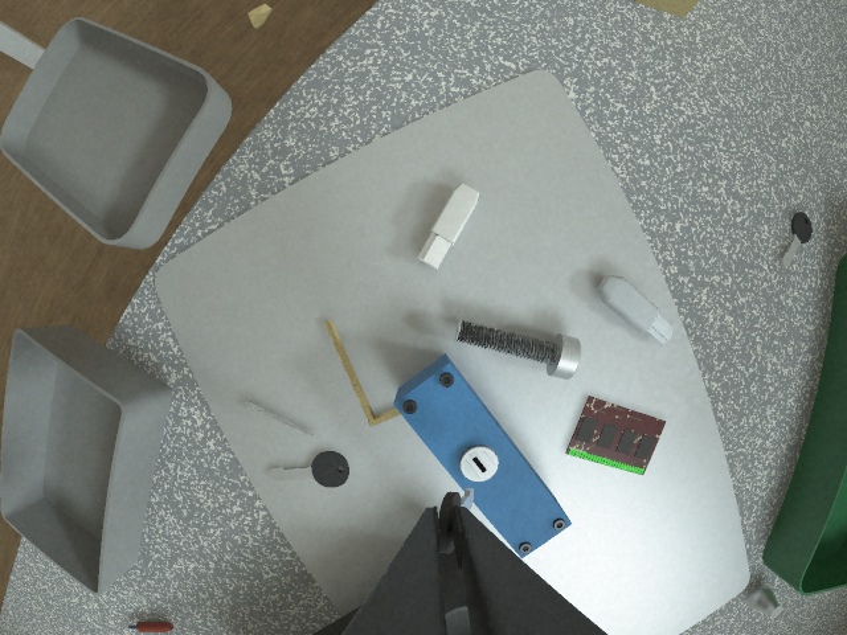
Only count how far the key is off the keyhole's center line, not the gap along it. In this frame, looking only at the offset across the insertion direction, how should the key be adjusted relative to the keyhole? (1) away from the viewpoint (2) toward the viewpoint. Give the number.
2

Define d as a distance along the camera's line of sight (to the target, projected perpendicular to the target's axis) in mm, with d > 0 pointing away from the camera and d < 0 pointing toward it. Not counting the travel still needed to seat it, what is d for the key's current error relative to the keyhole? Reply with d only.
3.7

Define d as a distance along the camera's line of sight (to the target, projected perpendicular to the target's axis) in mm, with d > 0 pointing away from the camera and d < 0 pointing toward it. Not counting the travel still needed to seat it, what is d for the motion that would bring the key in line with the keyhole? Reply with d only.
-3.7

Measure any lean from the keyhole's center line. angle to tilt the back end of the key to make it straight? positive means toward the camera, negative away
-14°

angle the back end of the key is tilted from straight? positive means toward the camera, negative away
+14°

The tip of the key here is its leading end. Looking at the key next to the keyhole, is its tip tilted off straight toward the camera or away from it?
Its tip is tilted off away from the camera.

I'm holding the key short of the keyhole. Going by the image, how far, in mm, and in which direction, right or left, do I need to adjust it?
7.1 mm, right

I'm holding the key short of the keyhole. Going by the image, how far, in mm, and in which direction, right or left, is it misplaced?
7.1 mm, left

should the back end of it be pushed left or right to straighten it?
right

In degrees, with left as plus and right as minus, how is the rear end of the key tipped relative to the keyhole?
+14°

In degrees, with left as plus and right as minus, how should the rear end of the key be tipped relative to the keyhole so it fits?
-14°

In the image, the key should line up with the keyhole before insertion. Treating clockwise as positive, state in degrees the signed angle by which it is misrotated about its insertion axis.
+37°

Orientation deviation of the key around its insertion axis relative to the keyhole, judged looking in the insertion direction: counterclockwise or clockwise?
clockwise

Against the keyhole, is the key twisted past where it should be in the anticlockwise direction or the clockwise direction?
clockwise
